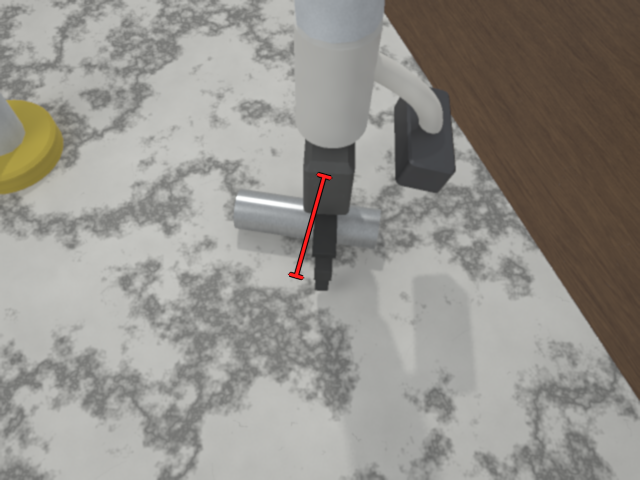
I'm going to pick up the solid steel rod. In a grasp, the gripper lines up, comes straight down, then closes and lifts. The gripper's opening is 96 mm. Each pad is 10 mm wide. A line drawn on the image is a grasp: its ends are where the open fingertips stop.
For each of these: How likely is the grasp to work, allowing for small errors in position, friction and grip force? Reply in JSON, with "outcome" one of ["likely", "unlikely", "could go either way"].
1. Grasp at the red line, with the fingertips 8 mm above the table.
{"outcome": "likely"}
